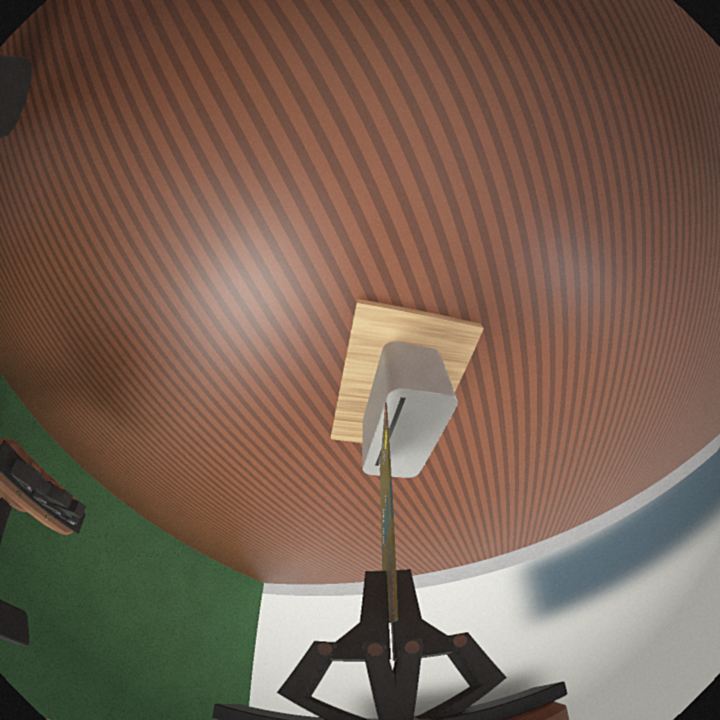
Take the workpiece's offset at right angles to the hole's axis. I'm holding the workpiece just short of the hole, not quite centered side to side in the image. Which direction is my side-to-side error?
Leftward.
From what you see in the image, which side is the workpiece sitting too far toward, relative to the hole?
The left
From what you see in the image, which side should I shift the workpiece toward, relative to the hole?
The right
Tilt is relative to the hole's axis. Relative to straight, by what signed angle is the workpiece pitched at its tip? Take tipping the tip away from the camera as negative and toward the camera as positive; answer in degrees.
+3°
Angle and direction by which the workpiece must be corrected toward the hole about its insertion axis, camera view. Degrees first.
11° clockwise
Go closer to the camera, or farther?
Farther.
